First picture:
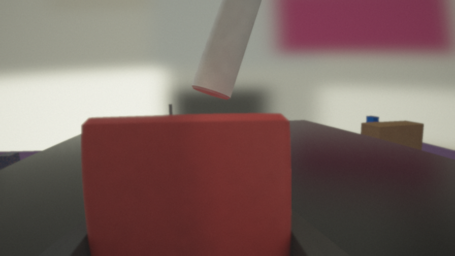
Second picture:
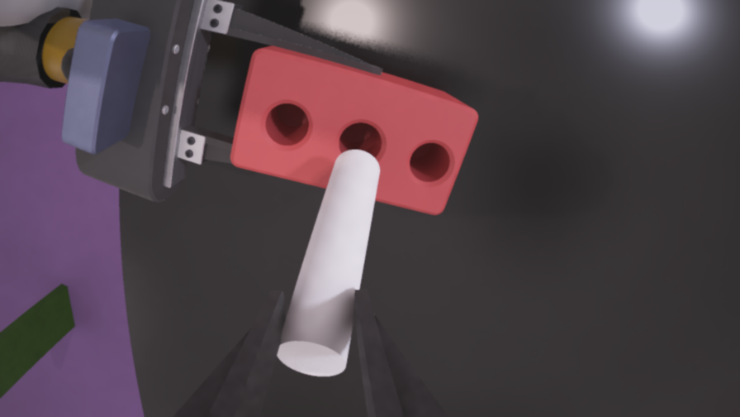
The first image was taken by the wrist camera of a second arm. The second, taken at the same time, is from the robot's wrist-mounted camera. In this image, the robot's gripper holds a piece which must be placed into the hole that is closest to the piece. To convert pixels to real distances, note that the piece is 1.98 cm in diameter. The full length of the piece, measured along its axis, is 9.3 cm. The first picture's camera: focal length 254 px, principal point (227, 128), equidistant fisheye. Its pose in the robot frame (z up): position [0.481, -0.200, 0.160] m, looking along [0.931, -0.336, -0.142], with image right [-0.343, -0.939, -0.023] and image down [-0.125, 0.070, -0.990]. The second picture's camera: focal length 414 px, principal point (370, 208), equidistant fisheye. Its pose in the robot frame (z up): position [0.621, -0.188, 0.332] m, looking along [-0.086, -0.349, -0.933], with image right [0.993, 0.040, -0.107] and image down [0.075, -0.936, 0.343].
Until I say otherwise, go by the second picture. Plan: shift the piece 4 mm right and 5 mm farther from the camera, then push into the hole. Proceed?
No. That move goes the wrong way. Swing the piece's rear end 14.4 degrees right and 13.6 degrees closer to the camera, pivoting on its tip. Move the piece 4 mm right and 5 mm closer to the camera. Then guide it straight in.

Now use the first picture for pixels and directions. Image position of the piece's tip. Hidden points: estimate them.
(210, 93)

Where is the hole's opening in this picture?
(198, 128)

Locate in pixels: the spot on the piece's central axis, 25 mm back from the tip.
(225, 46)

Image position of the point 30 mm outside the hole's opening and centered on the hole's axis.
(197, 68)

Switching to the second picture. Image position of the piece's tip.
(357, 167)

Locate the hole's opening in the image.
(360, 144)

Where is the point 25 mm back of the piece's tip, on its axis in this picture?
(348, 204)

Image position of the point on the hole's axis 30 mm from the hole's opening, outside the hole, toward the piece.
(365, 164)

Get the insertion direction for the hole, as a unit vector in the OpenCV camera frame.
[-0.09, -0.41, 0.91]

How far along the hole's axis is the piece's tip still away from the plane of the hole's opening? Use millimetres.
17 mm

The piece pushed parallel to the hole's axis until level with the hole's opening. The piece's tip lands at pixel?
(355, 156)

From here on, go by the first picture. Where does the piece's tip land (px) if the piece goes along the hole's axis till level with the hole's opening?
(210, 128)
